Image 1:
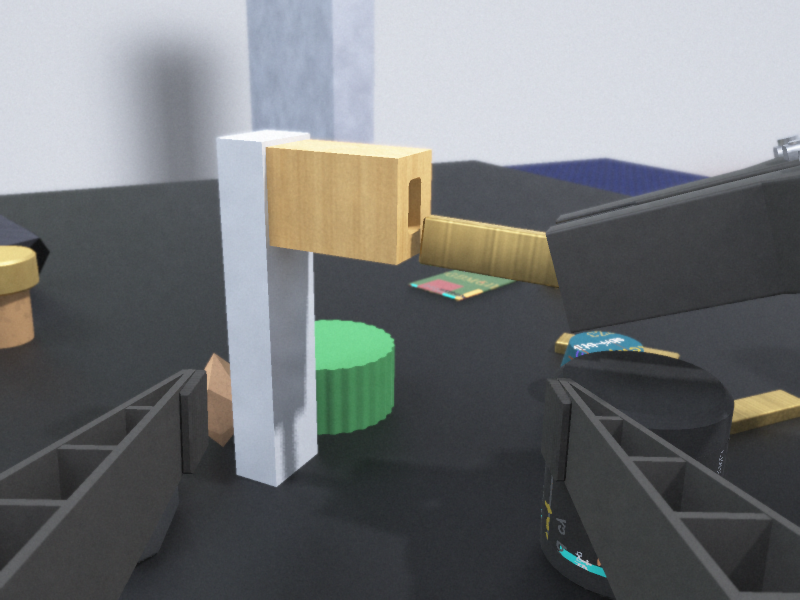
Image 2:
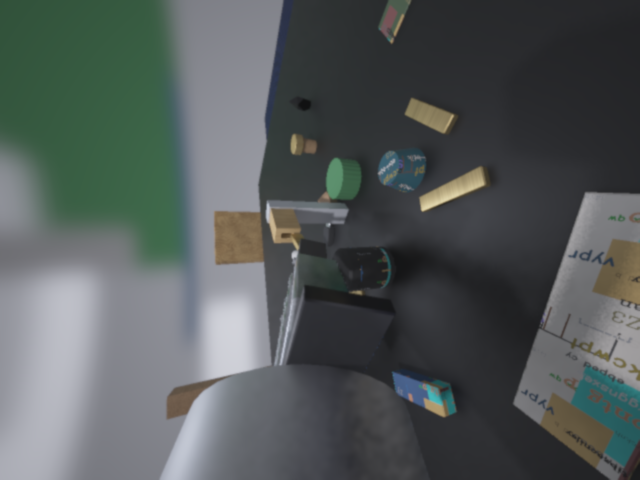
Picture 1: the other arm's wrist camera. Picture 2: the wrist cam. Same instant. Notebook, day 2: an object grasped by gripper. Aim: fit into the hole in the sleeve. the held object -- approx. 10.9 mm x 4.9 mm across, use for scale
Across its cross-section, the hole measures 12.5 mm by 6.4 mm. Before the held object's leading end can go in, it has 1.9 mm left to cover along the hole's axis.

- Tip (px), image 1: (423, 238)
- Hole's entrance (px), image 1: (414, 205)
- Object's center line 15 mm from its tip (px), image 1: (487, 249)
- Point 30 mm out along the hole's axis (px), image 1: (543, 220)
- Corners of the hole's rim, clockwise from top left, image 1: (408, 180), (421, 176), (420, 230), (407, 235)
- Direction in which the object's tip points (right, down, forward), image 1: [-0.95, -0.18, 0.27]
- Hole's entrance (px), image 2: (287, 235)
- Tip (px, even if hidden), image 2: (295, 235)
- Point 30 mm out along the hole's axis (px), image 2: (294, 257)
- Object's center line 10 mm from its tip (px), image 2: (299, 241)
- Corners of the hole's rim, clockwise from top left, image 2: (281, 233), (294, 232), (293, 238), (280, 238)
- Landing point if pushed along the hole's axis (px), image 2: (295, 234)
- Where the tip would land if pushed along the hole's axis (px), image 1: (415, 237)
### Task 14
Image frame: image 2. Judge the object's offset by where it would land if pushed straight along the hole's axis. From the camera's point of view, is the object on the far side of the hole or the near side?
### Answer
The far side
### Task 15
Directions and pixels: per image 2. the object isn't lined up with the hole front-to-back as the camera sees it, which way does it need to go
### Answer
forward, toward the camera
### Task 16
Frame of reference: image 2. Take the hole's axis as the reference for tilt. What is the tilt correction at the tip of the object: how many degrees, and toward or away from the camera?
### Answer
7° toward the camera
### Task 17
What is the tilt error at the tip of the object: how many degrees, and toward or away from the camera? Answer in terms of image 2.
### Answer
7° away from the camera
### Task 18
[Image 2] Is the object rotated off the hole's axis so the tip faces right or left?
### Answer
Left
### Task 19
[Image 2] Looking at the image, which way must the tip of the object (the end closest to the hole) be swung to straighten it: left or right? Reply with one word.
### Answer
right
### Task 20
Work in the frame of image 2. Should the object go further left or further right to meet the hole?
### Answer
left
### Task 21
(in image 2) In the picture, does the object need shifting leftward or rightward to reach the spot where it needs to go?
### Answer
It needs shifting leftward.
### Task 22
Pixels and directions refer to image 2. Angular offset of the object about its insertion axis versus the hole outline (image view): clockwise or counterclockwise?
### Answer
clockwise
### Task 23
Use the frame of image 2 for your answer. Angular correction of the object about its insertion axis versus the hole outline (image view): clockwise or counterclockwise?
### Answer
counterclockwise
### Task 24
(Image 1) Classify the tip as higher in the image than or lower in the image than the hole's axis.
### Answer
Lower
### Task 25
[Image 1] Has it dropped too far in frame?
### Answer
Yes
